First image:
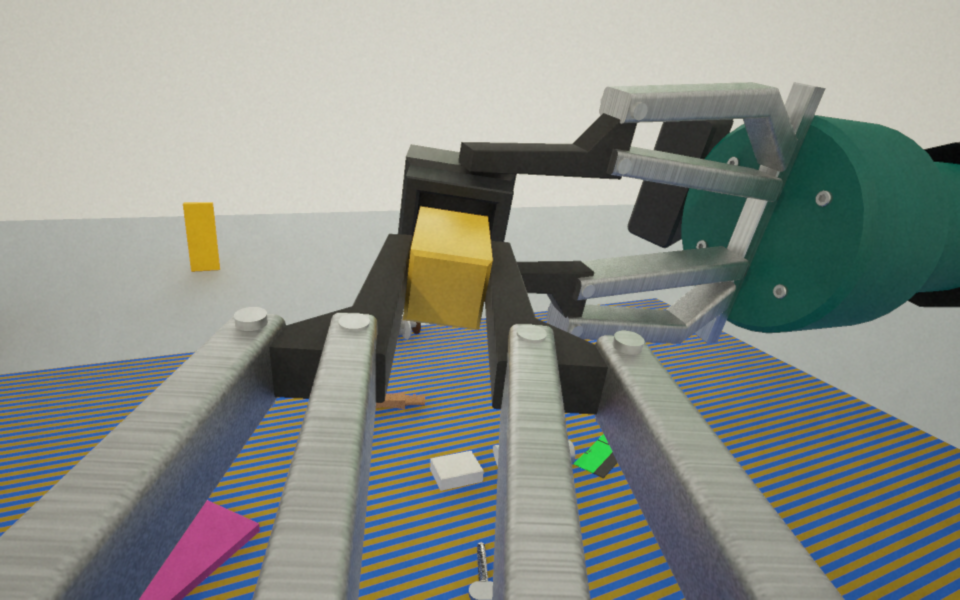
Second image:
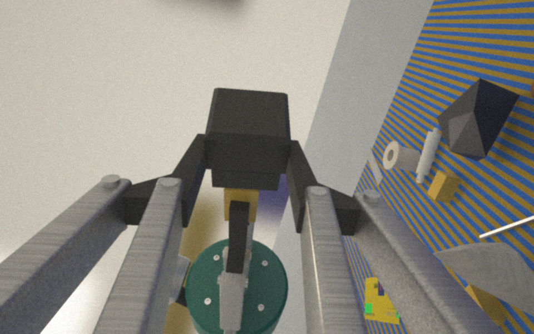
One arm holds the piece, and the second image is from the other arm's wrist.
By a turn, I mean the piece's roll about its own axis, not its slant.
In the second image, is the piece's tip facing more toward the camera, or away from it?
toward

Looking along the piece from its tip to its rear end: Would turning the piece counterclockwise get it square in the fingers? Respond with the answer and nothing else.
no

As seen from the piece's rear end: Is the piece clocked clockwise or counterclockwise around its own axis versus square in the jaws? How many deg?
clockwise, 4°

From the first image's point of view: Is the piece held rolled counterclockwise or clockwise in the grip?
clockwise

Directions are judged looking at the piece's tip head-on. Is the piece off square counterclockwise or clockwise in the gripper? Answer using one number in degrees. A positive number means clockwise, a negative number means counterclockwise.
-4
